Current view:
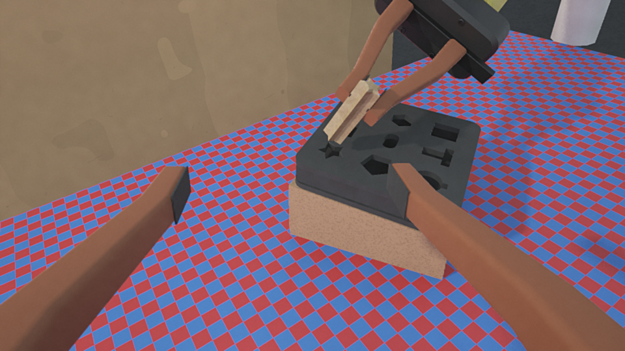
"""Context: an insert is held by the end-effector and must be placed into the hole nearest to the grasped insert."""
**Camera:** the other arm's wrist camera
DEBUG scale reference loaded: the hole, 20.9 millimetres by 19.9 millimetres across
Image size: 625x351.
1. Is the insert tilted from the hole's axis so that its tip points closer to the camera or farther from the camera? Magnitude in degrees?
Farther, 8°

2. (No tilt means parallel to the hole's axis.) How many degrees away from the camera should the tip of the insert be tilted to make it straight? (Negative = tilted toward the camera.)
-8°

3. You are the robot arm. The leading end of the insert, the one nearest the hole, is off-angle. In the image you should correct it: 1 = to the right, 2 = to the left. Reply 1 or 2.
1

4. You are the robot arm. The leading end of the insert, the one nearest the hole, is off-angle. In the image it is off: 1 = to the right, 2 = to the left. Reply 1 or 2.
2
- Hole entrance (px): (331, 150)
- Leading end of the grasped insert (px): (332, 136)
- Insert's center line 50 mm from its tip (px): (368, 90)
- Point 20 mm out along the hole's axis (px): (333, 129)
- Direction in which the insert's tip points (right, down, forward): [-0.45, 0.54, 0.71]

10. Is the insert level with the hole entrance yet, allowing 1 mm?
No
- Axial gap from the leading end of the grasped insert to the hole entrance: 13.9 mm
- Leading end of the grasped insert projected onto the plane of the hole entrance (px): (331, 151)
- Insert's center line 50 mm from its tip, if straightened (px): (338, 75)
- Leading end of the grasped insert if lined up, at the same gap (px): (333, 135)
